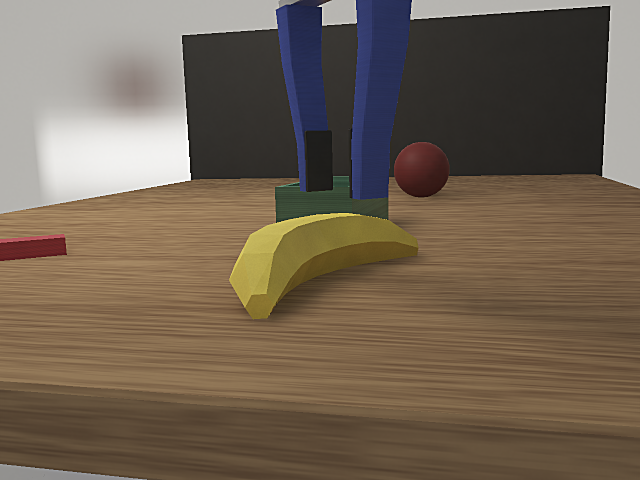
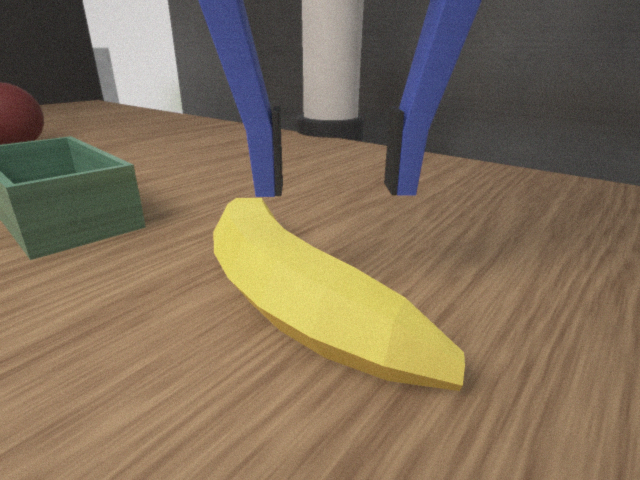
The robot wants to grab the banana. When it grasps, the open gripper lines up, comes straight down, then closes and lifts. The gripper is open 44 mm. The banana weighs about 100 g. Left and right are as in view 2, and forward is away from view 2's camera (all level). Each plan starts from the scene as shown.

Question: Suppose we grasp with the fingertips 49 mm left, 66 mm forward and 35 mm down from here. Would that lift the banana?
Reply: No

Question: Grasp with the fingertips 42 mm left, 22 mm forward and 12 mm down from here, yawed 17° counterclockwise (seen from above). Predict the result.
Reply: The fingers miss it, and close on air.

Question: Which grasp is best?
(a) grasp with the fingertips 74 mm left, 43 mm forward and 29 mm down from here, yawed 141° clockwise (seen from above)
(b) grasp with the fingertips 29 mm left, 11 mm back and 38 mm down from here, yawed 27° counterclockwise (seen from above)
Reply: (b)

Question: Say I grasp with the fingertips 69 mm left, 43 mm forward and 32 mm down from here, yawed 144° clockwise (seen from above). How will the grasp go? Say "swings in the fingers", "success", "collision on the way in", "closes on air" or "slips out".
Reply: collision on the way in

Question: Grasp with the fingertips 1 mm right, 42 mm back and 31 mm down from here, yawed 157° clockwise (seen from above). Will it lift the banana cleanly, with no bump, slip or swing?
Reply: No

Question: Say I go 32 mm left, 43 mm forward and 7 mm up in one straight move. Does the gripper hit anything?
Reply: No
